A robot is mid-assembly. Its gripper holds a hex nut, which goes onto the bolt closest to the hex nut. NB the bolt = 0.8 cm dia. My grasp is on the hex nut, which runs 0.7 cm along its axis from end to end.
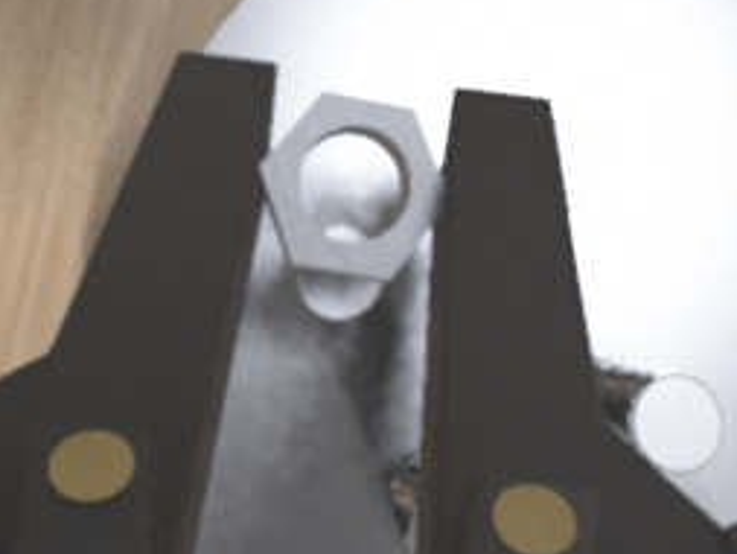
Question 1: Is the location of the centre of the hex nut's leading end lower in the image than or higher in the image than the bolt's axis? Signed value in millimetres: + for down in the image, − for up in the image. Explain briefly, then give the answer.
Leading end at (347, 190), bolt at (339, 272)
Gap along the axis ≈ 11.0 mm
Pushed straight on, it lands at (345, 196)
Its miss has a component of 76.5 px up in the image
Scale that way ≈ 12.23 px/mm
Offset = 76.5 / 12.23 = 6.3 mm
Final answer: -6.3
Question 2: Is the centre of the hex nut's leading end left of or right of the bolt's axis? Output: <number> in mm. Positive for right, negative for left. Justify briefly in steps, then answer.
Leading end at (347, 190), bolt at (339, 272)
Gap along the axis ≈ 11.0 mm
Pushed straight on, it lands at (345, 196)
Its miss has a component of 5.4 px right
Scale that way ≈ 11.6 px/mm
Offset = 5.4 / 11.6 = 0.5 mm
Final answer: 0.5
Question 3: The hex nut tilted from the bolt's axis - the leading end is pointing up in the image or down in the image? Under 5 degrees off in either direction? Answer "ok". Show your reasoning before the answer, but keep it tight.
Leading end at (347, 190)
10 mm back along its center line: (359, 179)
If it were straight, that would be at (349, 185)
The difference has a component of 6.1 px up in the image
At about 14.08 px/mm, that's 6.1 / 14.08 = 0.4 mm
Its tail end leans asin(0.4 / 10) = 2° that way, so its leading end points down in the image
Final answer: ok
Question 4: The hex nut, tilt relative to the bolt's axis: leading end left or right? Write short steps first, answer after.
Leading end at (347, 190)
10 mm back along its center line: (359, 179)
If it were straight, that would be at (349, 185)
The difference has a component of 10.6 px right
At about 13.5 px/mm, that's 10.6 / 13.5 = 0.8 mm
Its tail end leans asin(0.8 / 10) = 5° that way, so its leading end points left
Final answer: Left
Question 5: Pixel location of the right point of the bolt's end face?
(383, 272)
